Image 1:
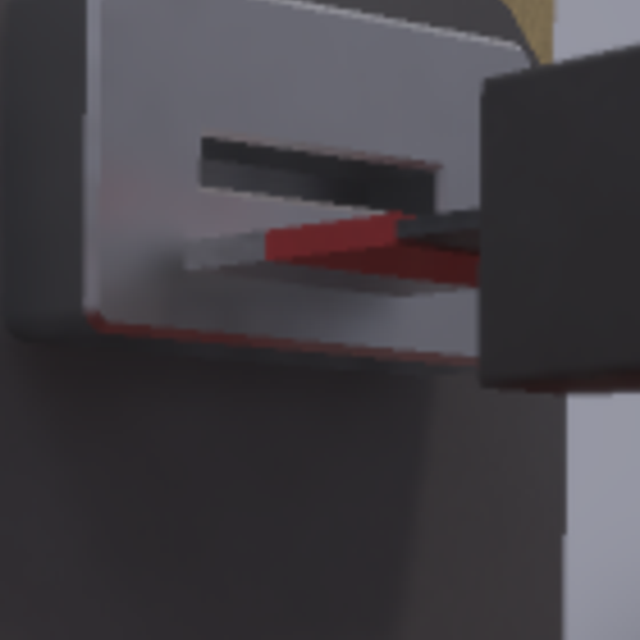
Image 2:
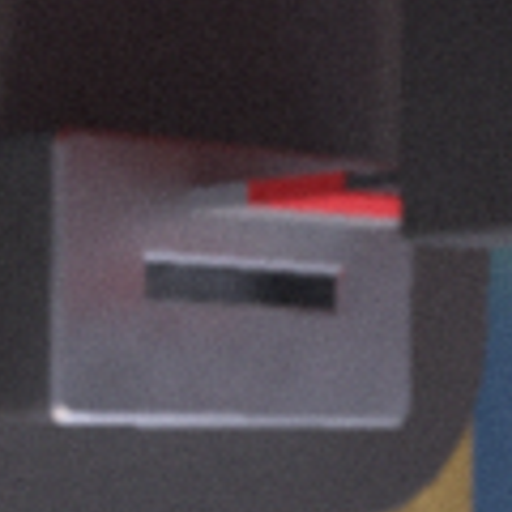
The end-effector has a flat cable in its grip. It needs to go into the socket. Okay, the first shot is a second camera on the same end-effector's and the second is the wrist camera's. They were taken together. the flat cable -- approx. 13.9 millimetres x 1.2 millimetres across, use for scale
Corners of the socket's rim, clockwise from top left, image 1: [205, 134], [441, 170], [441, 217], [204, 185]
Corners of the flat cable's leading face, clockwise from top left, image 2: [190, 189], [375, 205], [374, 227], [189, 212]
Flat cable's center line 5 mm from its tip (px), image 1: [398, 258]

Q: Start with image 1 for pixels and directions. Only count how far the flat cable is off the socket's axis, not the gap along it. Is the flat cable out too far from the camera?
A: No

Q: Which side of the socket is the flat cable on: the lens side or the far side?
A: the lens side
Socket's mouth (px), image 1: [327, 177]
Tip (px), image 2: [285, 209]

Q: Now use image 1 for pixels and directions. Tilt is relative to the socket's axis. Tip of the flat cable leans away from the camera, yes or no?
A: No
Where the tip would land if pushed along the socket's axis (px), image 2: [278, 209]
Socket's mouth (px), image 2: [248, 285]
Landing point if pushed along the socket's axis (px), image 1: [289, 271]
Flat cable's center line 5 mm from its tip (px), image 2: [360, 201]

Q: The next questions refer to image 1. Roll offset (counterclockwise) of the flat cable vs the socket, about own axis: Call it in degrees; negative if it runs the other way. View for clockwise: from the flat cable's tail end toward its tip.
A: 0
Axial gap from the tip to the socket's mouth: 0 mm
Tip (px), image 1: [297, 270]
